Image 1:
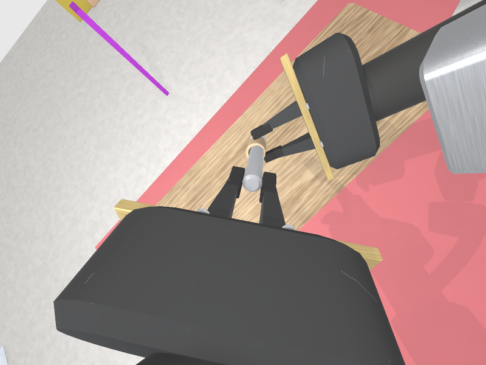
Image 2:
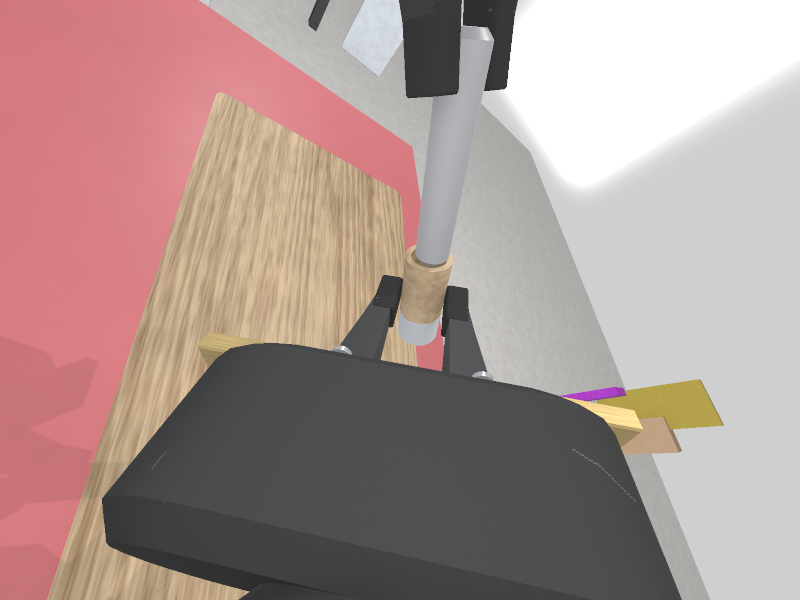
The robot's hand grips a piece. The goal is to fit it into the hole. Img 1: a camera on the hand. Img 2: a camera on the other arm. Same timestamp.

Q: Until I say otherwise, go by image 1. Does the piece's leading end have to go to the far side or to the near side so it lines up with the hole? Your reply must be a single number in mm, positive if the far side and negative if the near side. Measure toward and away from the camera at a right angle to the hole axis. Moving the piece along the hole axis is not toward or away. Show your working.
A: Image 1: tip at (256,151), hole at (255,152)
Image 2: tip at (431,258), hole at (429,256)
Let g be the gap along the axis, d the offset away from image 1's camera, and s the offset to the right in image 1
s ≈ 1.0 mm
In image 1 it looks -1.6 mm out along the axis: 0.33 g + 0.95 d - 0.01 s = -1.6
In image 2 it looks -0.5 mm out along the axis: 0.83 g + 0.35 d - 0.44 s = -0.5
Solving: g = 0.7 mm, d = -1.9 mm
So: 1.9
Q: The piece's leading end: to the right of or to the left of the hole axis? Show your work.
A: Tip at (256,151), hole at (255,152)
Gap along the axis ≈ 0.8 mm
Pushed straight in, it lands at (257,151)
Its miss has a component of 1.0 px right
Scale that way ≈ 1.06 px/mm
Offset = 1.0 / 1.06 = 0.9 mm
So: Right
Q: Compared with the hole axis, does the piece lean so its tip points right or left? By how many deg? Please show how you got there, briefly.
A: Tip at (256,151)
50 mm back along its center line: (253,174)
If it were straight, that would be at (252,174)
The difference has a component of 1.0 px right
At about 1.44 px/mm, that's 1.0 / 1.44 = 0.7 mm
Its rear end leans asin(0.7 / 50) = 1° that way, so its tip points left
So: Left, 1°
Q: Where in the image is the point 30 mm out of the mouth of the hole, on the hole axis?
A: (253,165)
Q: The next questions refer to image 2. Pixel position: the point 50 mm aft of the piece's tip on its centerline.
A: (456,102)
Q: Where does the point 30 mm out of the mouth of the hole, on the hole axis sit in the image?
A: (442,178)
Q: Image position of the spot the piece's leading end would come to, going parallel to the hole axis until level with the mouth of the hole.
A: (431,260)
